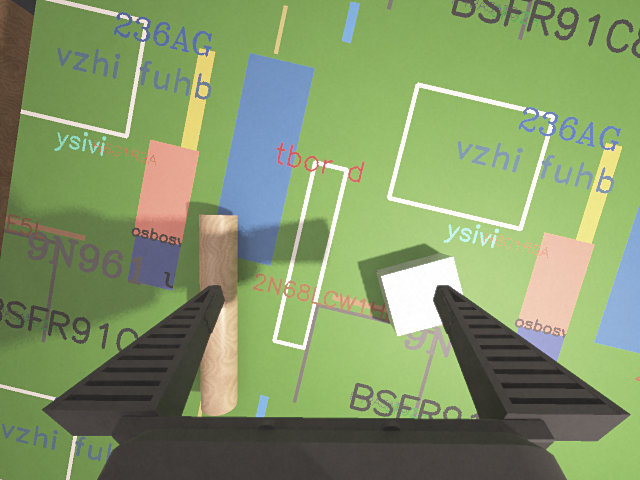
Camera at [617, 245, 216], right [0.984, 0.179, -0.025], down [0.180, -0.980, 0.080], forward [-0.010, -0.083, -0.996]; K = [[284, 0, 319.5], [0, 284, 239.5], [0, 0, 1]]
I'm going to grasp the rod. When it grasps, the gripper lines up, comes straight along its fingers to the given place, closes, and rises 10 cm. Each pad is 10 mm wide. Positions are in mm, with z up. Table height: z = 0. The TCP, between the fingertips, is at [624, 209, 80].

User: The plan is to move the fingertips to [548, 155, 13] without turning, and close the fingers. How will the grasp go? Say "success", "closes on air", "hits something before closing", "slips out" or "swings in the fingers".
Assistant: success

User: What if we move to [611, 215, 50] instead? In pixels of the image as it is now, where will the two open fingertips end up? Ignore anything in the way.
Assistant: [221, 265] and [395, 265]

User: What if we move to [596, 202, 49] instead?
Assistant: [194, 281] and [365, 281]

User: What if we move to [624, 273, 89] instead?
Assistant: [237, 159] and [473, 155]
